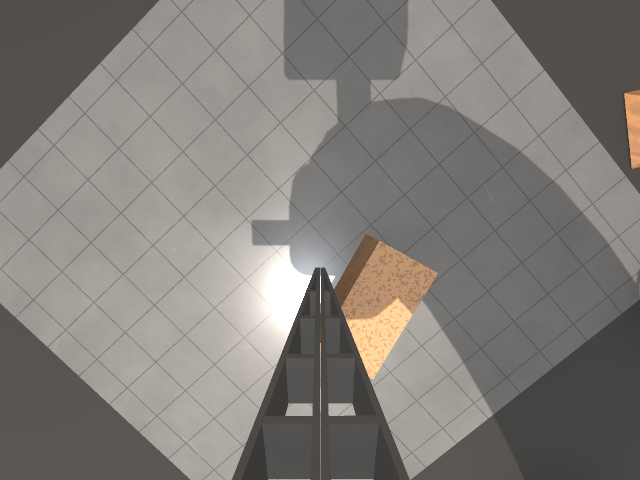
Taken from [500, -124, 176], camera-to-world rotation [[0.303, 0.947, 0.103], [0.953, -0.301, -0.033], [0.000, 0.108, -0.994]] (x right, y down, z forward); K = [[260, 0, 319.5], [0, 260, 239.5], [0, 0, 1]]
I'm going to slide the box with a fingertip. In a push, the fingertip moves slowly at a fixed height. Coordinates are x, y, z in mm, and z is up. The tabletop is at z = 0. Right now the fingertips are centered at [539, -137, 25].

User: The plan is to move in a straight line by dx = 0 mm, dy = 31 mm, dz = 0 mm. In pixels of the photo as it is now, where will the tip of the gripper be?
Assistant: [370, 264]

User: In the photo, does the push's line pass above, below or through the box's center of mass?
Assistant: Above it

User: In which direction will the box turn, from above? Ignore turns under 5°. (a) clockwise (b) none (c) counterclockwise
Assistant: a
